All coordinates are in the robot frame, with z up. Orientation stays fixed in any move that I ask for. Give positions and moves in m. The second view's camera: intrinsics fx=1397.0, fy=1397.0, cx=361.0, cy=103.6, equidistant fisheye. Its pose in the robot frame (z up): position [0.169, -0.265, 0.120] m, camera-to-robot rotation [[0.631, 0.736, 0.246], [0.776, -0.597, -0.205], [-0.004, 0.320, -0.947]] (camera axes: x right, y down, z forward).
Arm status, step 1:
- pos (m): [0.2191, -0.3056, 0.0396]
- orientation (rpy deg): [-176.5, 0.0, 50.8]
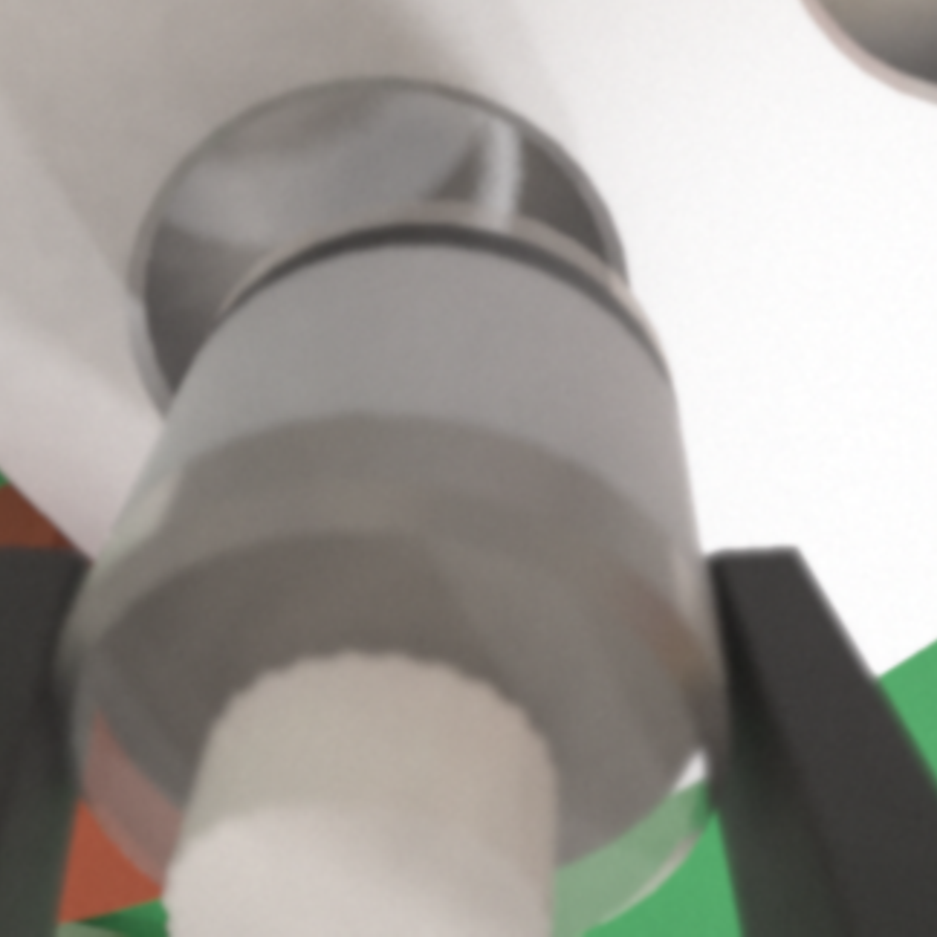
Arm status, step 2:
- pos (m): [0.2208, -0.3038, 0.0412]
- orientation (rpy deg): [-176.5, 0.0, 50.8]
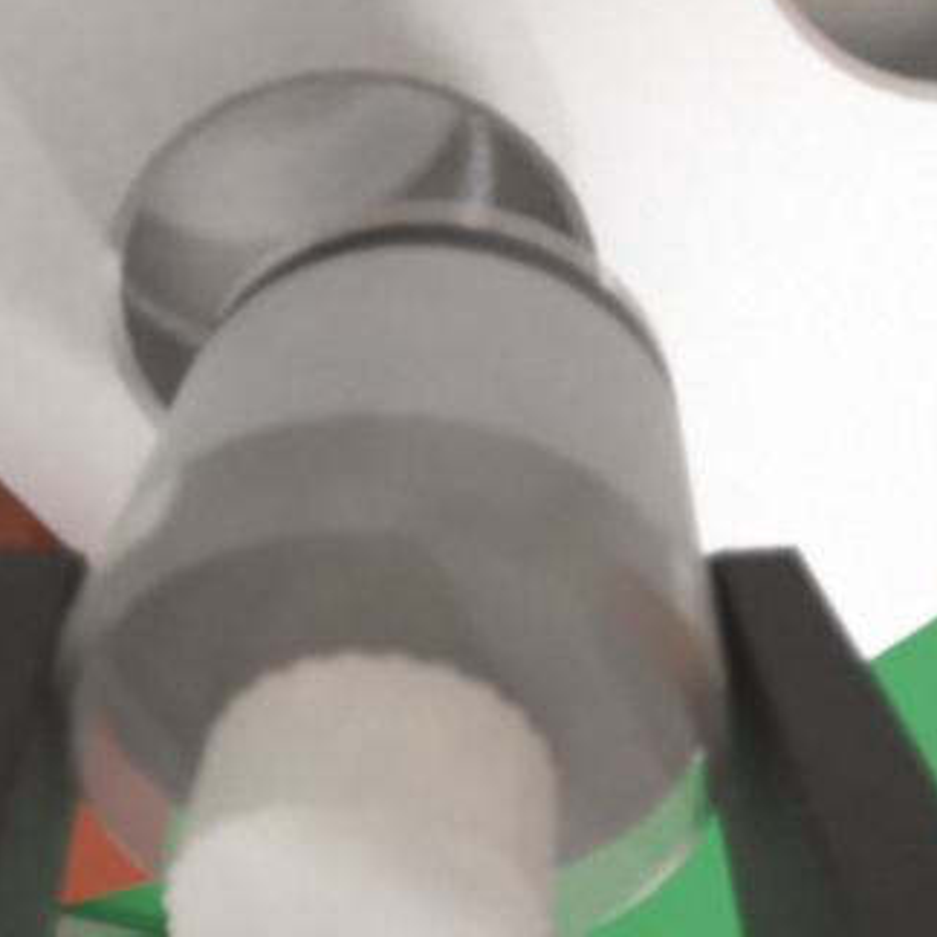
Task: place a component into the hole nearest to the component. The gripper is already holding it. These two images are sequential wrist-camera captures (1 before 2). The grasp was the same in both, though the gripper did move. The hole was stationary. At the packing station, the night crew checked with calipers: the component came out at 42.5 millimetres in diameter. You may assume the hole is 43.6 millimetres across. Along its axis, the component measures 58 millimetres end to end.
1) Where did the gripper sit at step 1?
[0.2191, -0.3056, 0.0396]
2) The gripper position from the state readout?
[0.2208, -0.3038, 0.0412]
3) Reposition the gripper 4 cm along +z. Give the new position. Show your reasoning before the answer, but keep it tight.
Now at [0.2208, -0.3038, 0.0412]
Move by [0.0000, 0.0000, 0.0400]
x: 0.2208 + 0.0000 = 0.2208
y: -0.3038 + 0.0000 = -0.3038
z: 0.0412 + 0.0400 = 0.0812
=> [0.2208, -0.3038, 0.0812]
